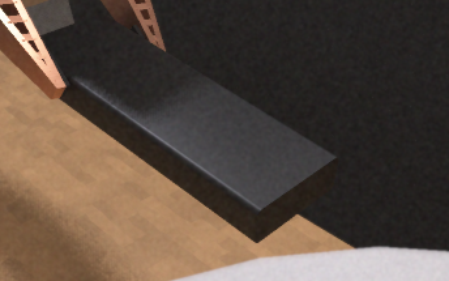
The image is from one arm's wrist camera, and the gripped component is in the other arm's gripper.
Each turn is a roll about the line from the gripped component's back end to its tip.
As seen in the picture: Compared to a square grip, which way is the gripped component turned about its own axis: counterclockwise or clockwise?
counterclockwise
